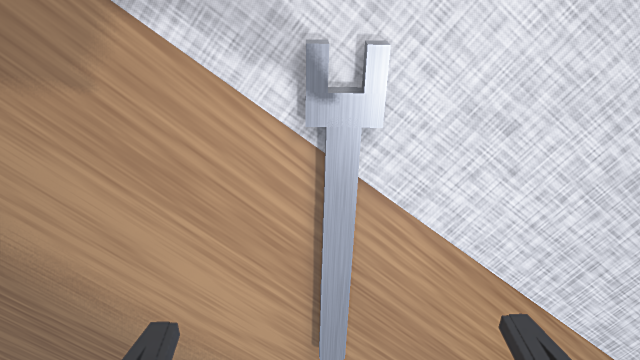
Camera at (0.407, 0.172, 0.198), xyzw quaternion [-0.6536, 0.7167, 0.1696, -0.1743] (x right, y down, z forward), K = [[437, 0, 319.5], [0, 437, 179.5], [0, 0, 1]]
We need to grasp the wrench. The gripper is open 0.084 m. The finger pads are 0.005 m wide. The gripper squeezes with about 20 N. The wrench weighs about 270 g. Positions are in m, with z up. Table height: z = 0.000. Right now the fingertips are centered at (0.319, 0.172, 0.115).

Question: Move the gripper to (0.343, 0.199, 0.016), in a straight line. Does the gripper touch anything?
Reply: No.

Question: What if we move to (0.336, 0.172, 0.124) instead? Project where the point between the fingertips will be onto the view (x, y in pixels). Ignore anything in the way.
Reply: (338, 301)

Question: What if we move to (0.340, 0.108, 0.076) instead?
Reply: (530, 165)

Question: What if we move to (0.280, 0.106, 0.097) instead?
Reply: (537, 352)

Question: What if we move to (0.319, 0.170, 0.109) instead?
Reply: (344, 308)
